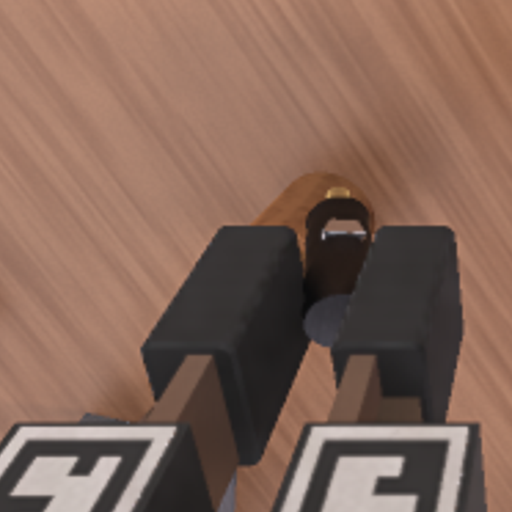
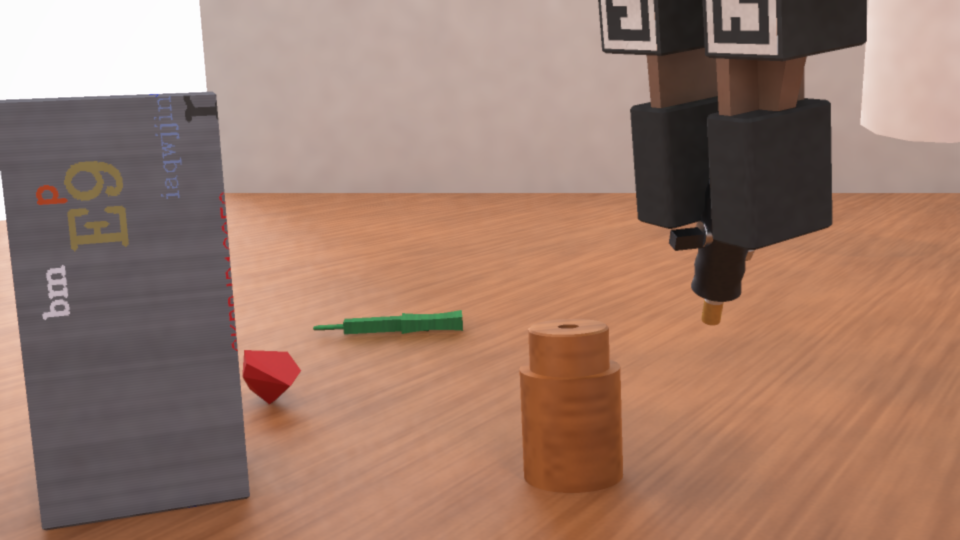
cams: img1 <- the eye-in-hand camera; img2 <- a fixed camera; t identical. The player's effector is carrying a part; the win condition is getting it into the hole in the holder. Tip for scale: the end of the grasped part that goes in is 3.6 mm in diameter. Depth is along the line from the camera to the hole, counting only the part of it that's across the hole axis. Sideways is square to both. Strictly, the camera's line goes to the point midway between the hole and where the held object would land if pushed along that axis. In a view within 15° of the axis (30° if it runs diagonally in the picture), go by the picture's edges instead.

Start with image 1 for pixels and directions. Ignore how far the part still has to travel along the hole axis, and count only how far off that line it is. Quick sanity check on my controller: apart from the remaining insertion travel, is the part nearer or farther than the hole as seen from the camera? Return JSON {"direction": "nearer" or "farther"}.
{"direction": "nearer"}

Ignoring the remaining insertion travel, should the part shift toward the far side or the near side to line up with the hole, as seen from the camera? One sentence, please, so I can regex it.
It should shift toward the far side.

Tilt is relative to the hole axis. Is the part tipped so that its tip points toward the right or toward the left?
Its tip points toward the left.

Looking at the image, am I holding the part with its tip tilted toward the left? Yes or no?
Yes
